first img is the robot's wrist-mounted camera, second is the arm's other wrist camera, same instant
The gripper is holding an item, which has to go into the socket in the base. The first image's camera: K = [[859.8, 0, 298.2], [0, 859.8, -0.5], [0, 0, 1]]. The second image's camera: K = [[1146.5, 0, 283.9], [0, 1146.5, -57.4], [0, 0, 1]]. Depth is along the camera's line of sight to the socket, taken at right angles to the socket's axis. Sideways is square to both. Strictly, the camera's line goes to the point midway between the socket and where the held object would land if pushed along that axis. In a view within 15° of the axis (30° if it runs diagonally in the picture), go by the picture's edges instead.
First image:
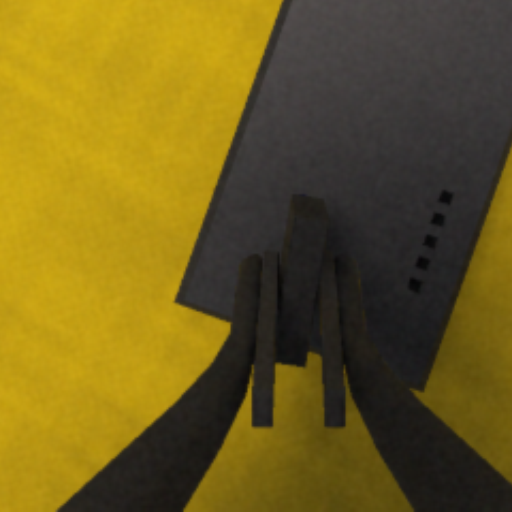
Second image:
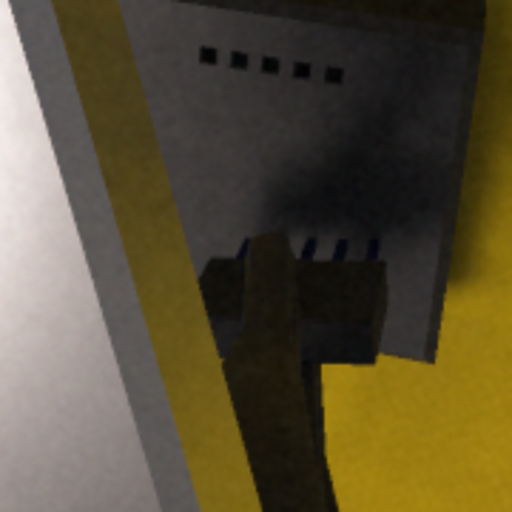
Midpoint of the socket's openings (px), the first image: [430, 241]
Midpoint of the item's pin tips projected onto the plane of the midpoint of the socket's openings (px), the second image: [314, 236]
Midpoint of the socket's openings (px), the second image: [270, 65]
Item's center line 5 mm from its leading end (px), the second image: [304, 263]
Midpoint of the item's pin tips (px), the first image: [294, 244]
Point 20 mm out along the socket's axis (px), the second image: [227, 137]
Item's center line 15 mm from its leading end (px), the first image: [298, 276]
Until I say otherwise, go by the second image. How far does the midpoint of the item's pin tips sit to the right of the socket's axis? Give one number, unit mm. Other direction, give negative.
12.0
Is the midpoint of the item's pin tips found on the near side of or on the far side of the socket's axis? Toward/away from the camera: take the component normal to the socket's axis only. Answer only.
Far side
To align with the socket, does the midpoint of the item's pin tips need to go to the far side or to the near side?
Near side
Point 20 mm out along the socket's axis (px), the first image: [454, 285]
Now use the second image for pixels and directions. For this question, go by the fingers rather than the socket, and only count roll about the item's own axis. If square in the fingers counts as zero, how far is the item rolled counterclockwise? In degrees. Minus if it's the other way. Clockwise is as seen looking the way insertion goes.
-10
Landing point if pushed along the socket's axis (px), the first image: [294, 241]
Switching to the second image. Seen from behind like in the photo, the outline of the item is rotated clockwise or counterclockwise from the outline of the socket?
counterclockwise
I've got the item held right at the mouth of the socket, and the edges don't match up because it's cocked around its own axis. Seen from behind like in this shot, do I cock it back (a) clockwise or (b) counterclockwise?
a
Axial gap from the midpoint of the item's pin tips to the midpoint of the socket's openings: 1.4 mm
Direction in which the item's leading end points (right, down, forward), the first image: [-0.04, 0.00, 1.00]
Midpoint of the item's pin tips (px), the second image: [312, 242]
